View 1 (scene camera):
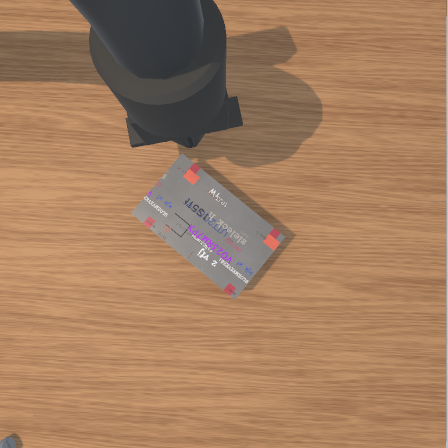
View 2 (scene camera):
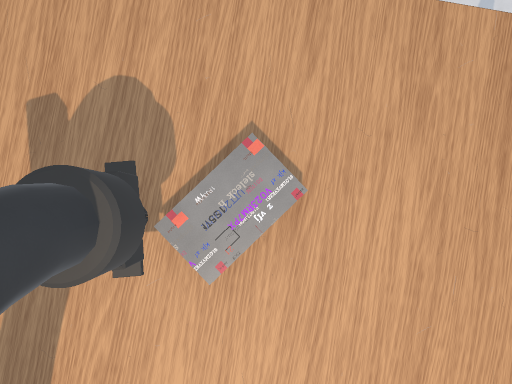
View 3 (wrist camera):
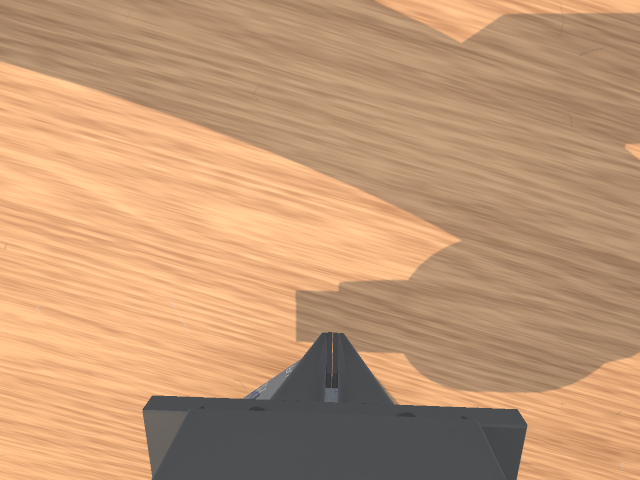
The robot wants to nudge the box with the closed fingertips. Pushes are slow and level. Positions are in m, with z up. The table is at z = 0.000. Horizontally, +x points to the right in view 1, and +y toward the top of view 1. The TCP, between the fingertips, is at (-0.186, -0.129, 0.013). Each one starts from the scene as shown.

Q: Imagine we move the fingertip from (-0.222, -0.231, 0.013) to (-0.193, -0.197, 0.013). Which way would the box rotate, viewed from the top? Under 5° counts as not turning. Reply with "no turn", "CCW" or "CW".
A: CW

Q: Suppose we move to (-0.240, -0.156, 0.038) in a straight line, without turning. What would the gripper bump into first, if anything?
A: Nothing

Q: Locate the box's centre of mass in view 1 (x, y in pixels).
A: (209, 226)
